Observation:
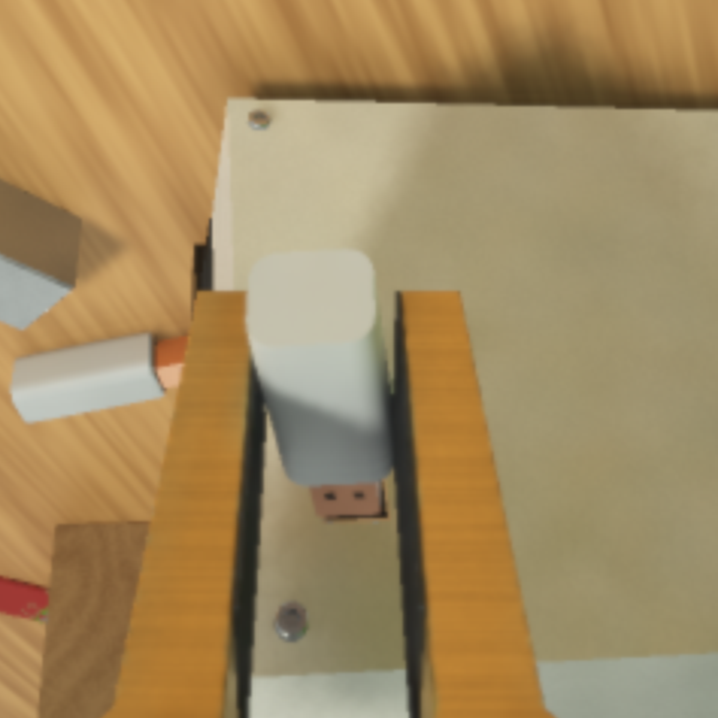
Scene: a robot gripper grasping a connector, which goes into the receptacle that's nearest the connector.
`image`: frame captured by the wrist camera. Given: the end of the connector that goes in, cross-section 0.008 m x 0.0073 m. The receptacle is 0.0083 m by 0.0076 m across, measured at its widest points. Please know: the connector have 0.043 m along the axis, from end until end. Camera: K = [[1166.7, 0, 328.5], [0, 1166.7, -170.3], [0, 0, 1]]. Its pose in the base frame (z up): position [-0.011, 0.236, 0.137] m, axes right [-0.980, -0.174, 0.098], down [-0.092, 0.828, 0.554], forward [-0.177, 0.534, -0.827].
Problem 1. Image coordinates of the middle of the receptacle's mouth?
[353, 489]
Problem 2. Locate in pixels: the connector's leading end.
[348, 485]
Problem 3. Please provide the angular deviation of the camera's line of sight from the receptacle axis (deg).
29
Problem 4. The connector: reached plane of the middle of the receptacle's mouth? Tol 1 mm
no
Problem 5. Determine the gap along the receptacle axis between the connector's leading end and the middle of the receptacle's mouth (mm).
9.4
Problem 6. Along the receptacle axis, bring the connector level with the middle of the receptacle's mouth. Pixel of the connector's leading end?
[337, 523]
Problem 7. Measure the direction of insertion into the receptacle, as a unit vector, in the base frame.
[-0.04, 1.00, 0.00]
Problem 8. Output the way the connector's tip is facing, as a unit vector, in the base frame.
[-0.28, 0.96, -0.05]
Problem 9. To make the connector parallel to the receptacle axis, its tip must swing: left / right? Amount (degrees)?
12° left
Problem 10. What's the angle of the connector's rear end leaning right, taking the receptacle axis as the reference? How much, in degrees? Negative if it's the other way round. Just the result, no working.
-12
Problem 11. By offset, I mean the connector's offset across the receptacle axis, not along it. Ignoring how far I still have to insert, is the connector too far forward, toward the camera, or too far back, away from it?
It's too far forward.
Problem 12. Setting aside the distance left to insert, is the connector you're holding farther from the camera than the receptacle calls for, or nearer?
Nearer
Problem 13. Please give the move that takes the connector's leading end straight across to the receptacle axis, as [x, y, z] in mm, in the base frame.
[-2.5, -0.1, -4.3]
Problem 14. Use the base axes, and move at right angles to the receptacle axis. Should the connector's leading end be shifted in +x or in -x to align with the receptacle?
-x
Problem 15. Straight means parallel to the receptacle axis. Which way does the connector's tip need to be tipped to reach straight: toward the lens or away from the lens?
Toward the lens, by 8°.
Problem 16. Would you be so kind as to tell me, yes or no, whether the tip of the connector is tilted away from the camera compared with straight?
Yes
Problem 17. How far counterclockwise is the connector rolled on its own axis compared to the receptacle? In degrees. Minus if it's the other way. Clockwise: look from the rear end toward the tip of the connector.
-6
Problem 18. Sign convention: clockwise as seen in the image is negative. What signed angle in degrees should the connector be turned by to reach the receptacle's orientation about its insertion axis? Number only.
6
